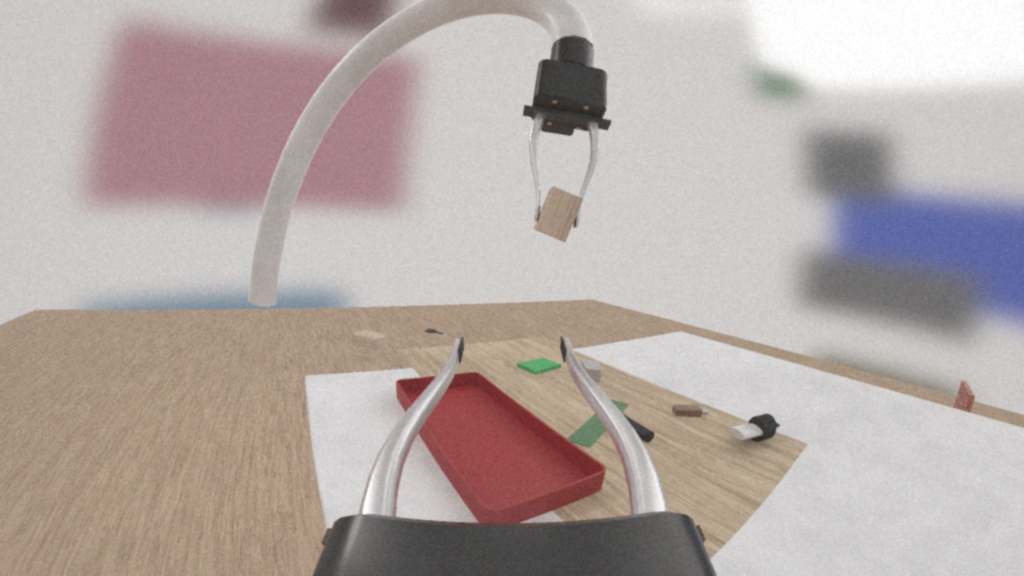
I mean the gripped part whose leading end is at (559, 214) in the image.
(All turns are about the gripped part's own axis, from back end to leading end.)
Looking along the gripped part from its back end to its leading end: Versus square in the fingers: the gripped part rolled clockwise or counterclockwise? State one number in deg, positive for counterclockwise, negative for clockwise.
+14

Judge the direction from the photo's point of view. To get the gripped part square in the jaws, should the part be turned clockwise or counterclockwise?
Counterclockwise

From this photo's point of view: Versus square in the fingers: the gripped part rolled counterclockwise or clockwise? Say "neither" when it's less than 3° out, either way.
Clockwise

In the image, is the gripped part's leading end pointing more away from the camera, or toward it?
Toward
